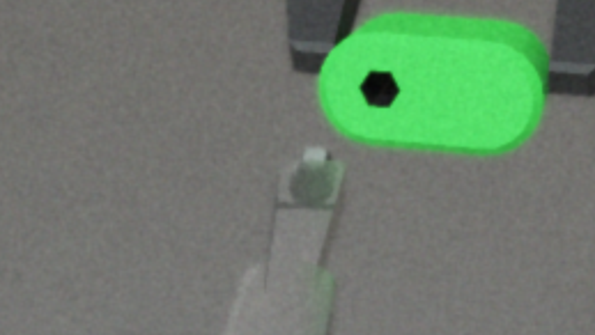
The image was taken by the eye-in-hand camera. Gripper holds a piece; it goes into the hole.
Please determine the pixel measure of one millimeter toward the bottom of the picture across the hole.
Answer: 9.0
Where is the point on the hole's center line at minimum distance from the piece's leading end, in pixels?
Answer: (362, 107)
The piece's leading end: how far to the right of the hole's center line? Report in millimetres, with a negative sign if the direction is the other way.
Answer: -5.0
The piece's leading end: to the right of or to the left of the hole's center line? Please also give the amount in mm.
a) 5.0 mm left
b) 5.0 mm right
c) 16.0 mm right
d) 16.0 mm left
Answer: a
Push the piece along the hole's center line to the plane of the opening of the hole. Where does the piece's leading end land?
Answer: (335, 144)
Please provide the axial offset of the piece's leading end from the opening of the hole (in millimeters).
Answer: 9.5
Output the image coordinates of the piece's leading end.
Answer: (316, 165)
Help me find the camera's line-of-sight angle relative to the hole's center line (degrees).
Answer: 16
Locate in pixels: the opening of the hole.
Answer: (379, 89)
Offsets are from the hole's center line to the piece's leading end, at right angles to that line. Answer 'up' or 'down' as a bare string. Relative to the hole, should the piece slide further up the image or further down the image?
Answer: up
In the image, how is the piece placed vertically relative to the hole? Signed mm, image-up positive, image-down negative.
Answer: -6.4 mm
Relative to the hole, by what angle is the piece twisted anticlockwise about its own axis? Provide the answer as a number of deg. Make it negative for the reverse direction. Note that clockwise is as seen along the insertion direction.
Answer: 0
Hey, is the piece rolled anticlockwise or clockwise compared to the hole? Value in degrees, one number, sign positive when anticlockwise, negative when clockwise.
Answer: 0
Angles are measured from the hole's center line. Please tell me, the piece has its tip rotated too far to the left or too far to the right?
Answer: Too far to the left.
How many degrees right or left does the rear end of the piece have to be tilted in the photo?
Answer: 10° left.
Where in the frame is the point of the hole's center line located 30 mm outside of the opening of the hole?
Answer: (317, 156)
